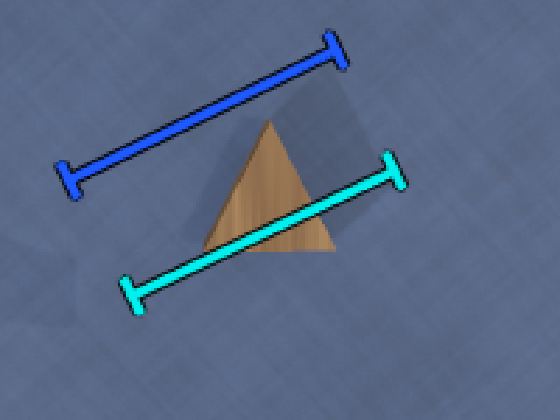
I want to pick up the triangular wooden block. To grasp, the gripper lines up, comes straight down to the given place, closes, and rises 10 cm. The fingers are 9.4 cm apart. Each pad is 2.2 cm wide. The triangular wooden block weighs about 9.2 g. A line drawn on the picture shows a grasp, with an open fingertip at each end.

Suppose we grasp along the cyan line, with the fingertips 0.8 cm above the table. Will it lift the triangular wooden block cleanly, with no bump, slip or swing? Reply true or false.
true
